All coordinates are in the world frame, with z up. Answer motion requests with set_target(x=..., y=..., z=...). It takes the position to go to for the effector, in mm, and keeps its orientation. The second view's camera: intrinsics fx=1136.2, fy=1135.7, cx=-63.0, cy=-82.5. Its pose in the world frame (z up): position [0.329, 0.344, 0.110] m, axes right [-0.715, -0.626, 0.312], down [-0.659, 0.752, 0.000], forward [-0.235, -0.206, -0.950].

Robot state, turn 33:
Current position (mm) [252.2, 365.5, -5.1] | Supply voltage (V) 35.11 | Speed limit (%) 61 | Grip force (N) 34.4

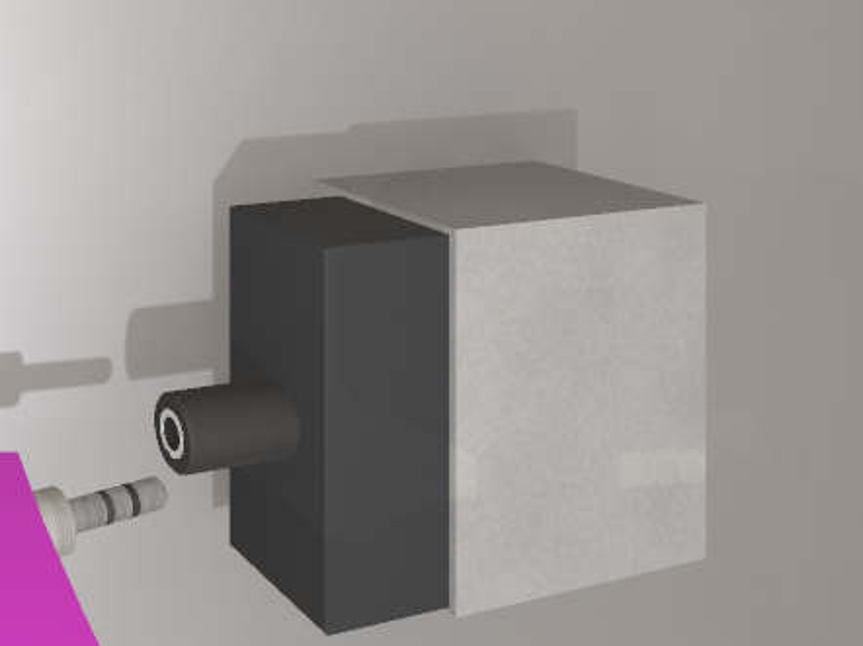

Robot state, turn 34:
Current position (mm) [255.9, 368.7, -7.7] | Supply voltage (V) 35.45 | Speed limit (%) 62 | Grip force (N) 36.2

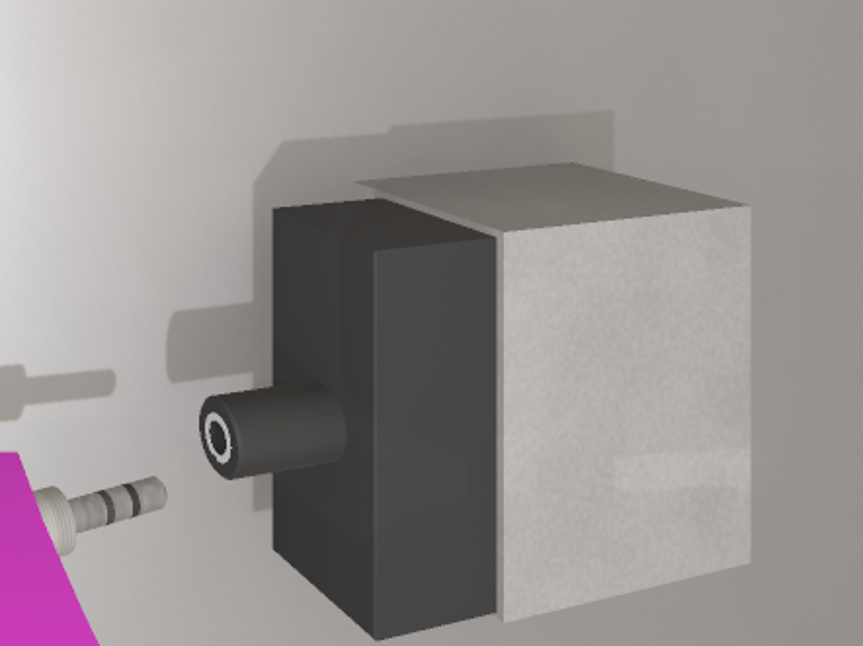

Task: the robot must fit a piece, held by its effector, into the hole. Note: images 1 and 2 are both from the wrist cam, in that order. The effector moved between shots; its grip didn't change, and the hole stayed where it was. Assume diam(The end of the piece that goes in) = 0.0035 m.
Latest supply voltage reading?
35.45 V

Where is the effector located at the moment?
[255.9, 368.7, -7.7]

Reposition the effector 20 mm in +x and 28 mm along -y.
set_target(x=275.9, y=340.7, z=-7.7)
